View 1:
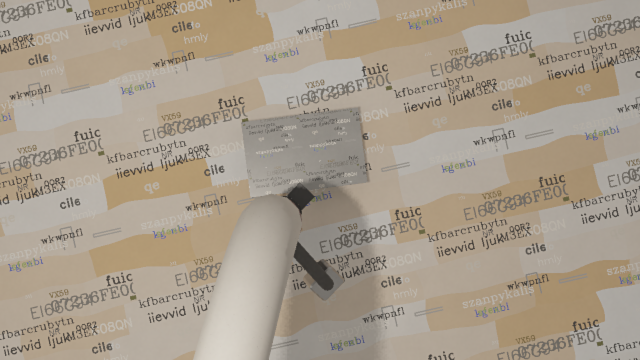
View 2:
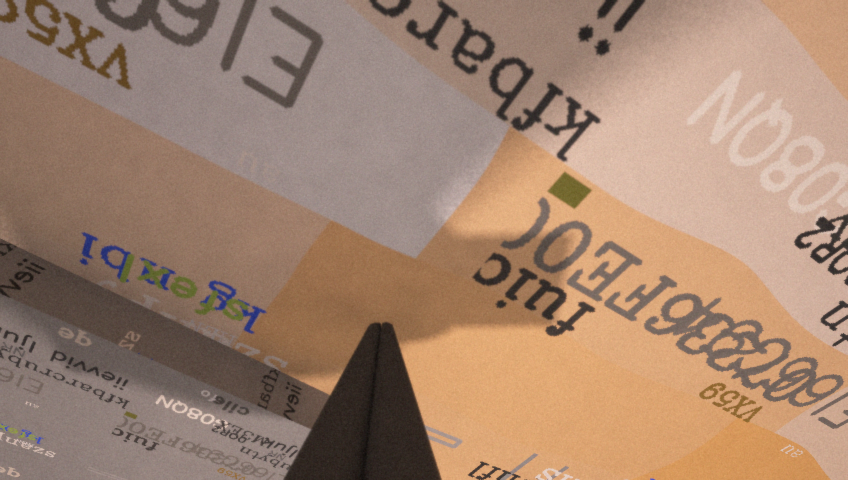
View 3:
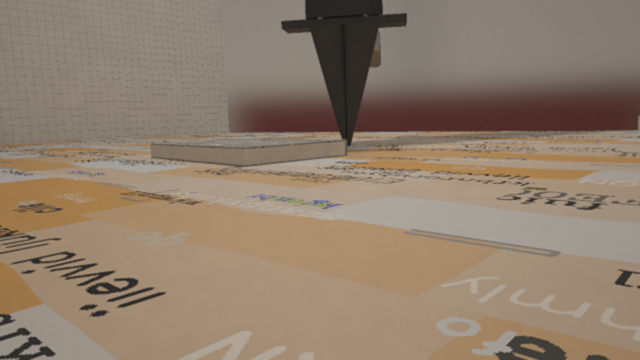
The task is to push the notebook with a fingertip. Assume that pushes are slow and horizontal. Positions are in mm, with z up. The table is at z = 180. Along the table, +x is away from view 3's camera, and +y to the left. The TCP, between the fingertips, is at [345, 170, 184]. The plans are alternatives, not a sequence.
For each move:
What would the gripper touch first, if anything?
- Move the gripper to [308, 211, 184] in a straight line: The notebook
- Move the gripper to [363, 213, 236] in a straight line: Nothing
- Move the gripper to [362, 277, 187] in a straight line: The notebook
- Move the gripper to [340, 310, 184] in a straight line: The notebook
